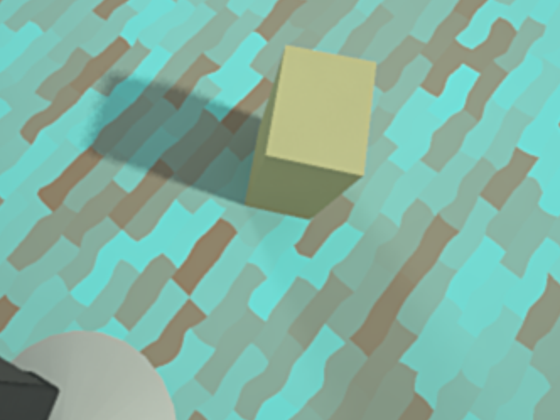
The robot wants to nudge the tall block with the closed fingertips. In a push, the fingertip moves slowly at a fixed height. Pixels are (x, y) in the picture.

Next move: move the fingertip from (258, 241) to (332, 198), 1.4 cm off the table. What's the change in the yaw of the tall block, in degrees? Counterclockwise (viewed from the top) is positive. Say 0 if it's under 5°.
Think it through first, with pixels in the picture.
In the picture, it goes mostly right.
The center of mass is at (299, 145). Projected to the push's height, it's at (289, 162).
The push's line passes below the center of mass.
Pushing right, below the center of mass, turns it counterclockwise.
Answer: 26
